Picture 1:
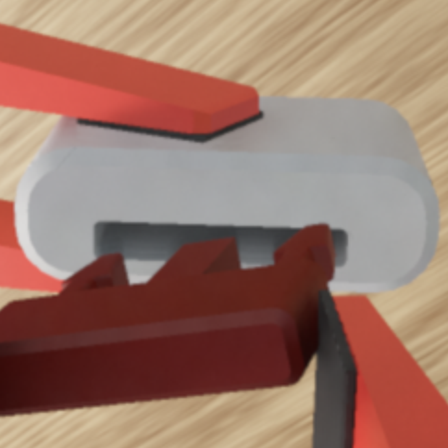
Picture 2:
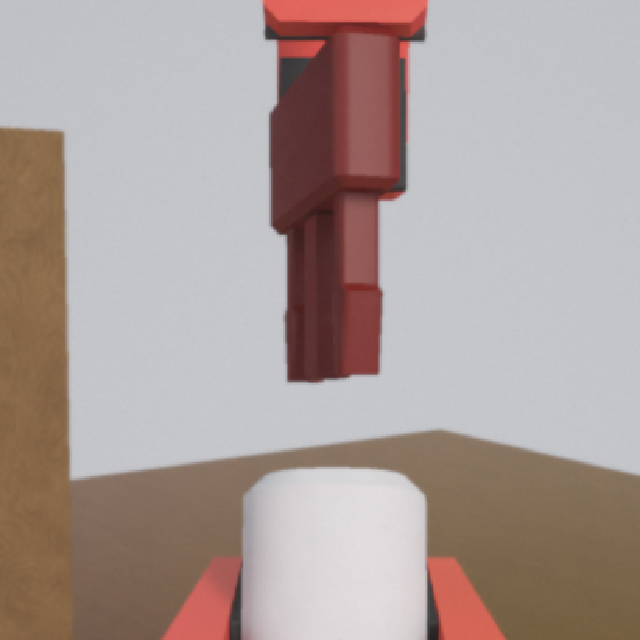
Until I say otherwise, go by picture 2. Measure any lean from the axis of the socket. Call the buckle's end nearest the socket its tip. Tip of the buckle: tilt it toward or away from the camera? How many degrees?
Toward, 13°
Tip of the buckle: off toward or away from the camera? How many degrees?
Away, 13°
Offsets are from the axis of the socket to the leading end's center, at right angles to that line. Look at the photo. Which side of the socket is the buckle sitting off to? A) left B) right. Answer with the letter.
A
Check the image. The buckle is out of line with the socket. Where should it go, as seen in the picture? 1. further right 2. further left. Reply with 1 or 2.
1
